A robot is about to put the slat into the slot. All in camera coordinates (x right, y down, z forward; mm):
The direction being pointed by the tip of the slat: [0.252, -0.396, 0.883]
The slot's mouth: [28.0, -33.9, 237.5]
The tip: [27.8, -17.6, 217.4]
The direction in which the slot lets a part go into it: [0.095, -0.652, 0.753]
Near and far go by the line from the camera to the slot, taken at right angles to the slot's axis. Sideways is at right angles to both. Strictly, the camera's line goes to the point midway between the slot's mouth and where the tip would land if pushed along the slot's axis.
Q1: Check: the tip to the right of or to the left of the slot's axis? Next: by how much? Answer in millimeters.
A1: 2.3 mm right
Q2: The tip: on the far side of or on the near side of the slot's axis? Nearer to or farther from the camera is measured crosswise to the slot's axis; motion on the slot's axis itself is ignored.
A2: near side
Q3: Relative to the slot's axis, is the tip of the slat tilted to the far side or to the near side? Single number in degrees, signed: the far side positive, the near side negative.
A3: 17
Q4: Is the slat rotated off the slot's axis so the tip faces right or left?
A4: right
